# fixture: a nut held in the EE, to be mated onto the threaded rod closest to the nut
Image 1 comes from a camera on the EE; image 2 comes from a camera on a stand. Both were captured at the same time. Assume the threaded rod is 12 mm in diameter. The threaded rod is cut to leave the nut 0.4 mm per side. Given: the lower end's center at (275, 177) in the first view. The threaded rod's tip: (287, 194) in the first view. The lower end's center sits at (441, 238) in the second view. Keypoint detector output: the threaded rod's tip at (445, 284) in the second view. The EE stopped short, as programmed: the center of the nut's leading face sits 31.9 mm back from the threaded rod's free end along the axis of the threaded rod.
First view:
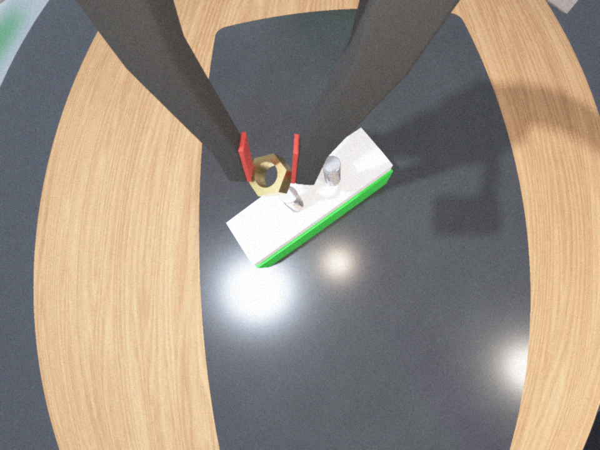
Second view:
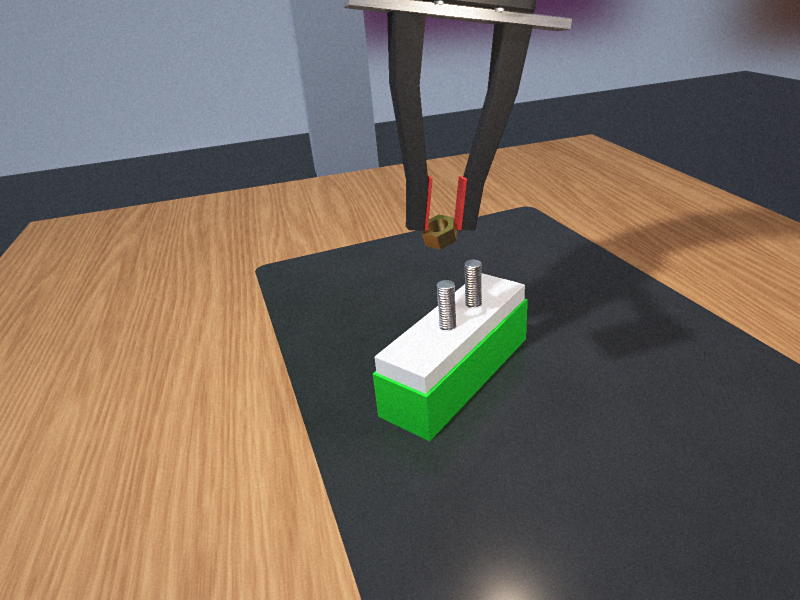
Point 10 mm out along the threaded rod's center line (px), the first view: (285, 190)
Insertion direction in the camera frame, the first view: [0.13, 0.13, 0.98]
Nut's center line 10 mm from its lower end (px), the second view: (437, 225)
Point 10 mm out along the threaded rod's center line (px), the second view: (445, 270)
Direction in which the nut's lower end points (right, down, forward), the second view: [0.27, 0.70, 0.66]
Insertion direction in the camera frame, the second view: [0.08, 0.86, 0.51]
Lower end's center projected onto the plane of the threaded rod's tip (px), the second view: (443, 283)
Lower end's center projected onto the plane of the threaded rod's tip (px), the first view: (286, 192)
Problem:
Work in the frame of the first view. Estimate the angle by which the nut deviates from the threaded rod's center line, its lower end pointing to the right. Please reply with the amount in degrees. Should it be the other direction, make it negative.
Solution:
15
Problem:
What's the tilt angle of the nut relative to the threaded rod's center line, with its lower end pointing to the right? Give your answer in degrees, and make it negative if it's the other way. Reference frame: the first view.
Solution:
15
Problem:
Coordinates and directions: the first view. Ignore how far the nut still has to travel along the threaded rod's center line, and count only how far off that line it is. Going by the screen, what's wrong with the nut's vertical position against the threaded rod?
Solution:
It's high
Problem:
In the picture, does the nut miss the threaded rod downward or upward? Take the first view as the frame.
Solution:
It misses upward in the picture.
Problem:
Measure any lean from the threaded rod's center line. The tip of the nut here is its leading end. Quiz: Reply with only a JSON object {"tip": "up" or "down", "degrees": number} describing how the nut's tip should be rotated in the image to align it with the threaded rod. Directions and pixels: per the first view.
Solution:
{"tip": "down", "degrees": 9}
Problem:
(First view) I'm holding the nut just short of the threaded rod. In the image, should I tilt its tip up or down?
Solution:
Down
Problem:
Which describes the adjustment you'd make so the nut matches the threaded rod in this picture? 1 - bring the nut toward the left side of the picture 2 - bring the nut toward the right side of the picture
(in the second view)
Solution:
2
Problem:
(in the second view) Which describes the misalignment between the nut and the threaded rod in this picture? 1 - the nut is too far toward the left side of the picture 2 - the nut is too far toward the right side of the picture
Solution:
1
